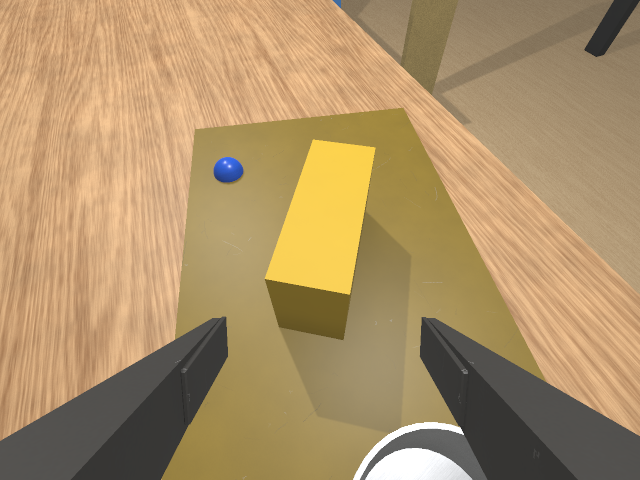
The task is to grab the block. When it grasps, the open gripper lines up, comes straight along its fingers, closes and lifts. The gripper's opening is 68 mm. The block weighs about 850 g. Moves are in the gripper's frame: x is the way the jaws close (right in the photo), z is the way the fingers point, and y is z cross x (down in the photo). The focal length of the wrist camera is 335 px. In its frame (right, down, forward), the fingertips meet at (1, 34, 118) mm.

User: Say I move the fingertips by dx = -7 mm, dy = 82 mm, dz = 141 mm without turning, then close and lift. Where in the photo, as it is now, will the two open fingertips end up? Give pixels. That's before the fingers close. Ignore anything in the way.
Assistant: (273, 353) and (357, 354)

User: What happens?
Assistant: The fingers miss it, and close on air.

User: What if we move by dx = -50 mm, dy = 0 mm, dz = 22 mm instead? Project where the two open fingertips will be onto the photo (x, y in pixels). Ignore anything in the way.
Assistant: (124, 312) and (285, 312)

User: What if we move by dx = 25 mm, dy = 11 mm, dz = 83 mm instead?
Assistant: (308, 292) and (421, 292)

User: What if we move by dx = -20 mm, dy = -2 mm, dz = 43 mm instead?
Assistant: (212, 292) and (353, 292)

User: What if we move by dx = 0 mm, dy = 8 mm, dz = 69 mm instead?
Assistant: (263, 295) and (384, 295)

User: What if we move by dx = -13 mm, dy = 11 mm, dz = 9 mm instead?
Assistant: (201, 353) and (378, 353)

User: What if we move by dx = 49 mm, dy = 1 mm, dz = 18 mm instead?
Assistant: (361, 318) and (530, 319)

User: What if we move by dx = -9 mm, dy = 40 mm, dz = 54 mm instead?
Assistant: (243, 362) and (371, 362)

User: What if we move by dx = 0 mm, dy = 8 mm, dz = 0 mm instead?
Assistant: (228, 358) and (419, 359)
